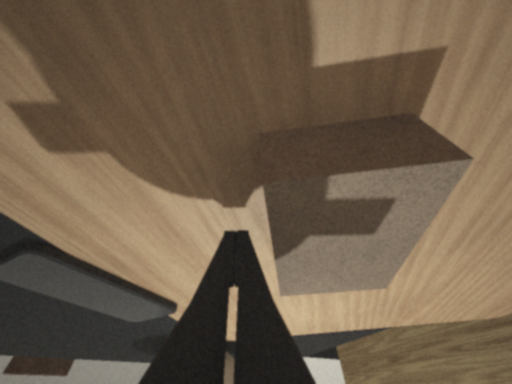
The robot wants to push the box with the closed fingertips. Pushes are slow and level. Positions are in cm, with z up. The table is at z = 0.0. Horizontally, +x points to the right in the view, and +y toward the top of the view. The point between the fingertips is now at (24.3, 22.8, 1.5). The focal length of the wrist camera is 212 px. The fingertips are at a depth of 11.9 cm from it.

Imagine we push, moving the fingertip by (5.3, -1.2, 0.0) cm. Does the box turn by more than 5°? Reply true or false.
true
